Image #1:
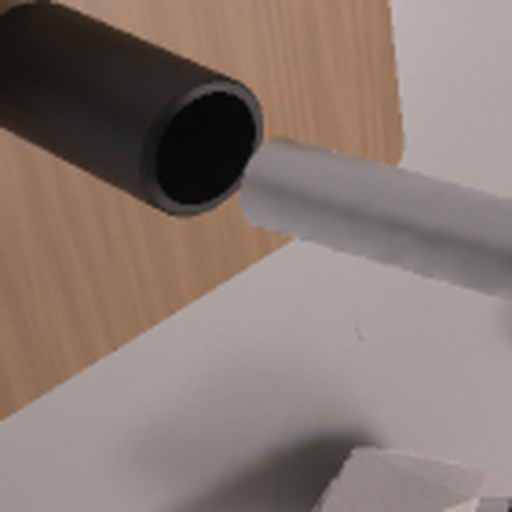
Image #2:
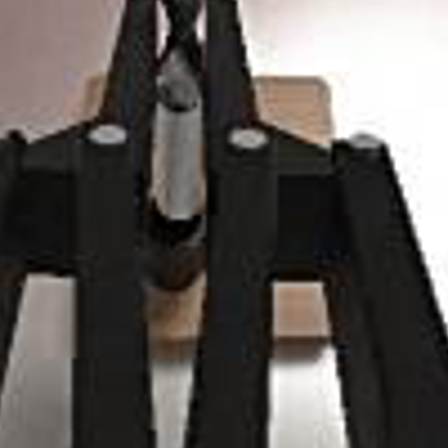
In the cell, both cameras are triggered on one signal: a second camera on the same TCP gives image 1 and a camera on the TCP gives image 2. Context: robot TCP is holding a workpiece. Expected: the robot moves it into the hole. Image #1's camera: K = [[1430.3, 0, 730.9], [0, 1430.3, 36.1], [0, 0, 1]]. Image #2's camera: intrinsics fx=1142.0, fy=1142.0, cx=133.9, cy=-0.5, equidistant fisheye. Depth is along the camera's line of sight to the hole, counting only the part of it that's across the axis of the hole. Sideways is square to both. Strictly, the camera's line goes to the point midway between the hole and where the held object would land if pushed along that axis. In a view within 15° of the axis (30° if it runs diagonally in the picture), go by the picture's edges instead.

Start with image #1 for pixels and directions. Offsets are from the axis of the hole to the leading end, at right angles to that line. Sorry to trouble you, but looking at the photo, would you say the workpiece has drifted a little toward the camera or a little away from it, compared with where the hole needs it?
away

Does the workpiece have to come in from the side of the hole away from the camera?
Yes

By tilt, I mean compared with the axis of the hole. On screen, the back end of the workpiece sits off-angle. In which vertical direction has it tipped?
Up

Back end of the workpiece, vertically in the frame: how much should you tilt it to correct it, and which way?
8°, down

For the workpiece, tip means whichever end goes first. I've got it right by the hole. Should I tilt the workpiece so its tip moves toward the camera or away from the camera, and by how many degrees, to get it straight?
Tip away from the camera, 7°
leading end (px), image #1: (264, 180)
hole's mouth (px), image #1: (207, 148)
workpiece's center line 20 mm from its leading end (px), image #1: (445, 230)
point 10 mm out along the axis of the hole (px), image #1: (277, 182)
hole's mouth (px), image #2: (173, 219)
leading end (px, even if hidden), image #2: (179, 204)
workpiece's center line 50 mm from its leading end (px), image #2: (179, 42)
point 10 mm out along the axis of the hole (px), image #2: (174, 201)
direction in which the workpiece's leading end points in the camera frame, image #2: [0.03, 0.68, 0.73]
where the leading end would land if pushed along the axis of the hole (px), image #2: (178, 217)
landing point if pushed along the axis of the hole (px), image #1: (213, 155)
